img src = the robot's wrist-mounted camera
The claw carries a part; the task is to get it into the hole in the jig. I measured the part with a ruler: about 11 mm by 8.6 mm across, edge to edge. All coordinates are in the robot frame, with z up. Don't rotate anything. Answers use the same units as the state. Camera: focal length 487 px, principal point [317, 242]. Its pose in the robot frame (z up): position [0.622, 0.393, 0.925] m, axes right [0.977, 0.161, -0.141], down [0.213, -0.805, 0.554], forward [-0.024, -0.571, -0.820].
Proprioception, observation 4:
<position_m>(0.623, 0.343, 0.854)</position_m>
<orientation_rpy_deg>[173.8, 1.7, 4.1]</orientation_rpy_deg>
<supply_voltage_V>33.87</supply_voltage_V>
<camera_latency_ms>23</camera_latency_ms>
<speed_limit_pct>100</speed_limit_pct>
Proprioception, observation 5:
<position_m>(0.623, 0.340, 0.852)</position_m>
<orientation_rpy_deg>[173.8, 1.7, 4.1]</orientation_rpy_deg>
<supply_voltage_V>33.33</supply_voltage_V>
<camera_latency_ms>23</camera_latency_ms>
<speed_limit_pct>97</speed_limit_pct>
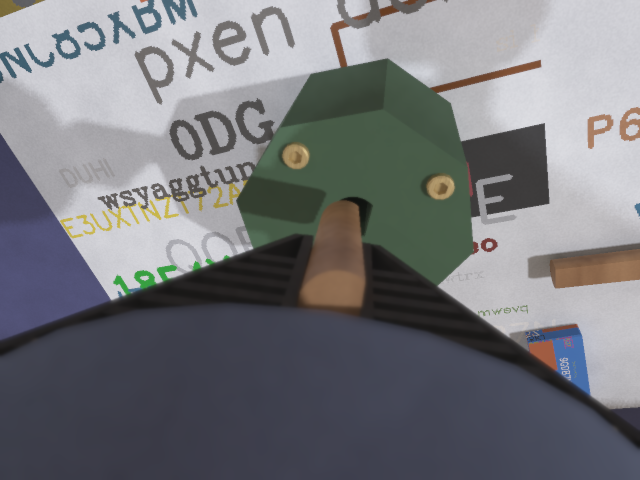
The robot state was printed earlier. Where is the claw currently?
(0.623, 0.340, 0.852)
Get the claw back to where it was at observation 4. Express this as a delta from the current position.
(0.000, 0.003, 0.002)
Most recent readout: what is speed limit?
97%
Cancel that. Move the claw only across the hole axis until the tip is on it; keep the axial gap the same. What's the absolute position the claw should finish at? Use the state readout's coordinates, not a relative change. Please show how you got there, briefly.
Now at (0.623, 0.340, 0.852)
Move by (0.003, -0.005, 0.000)
x: 0.623 + 0.003 = 0.626
y: 0.340 - 0.005 = 0.335
z: 0.852 + 0.000 = 0.852
=> (0.626, 0.335, 0.852)
